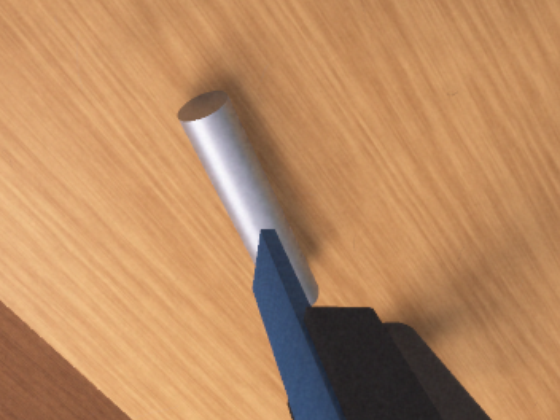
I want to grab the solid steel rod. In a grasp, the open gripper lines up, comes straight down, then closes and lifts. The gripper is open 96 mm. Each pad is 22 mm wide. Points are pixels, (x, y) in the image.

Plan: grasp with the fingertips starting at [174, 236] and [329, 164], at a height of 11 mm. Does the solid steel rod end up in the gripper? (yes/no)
yes
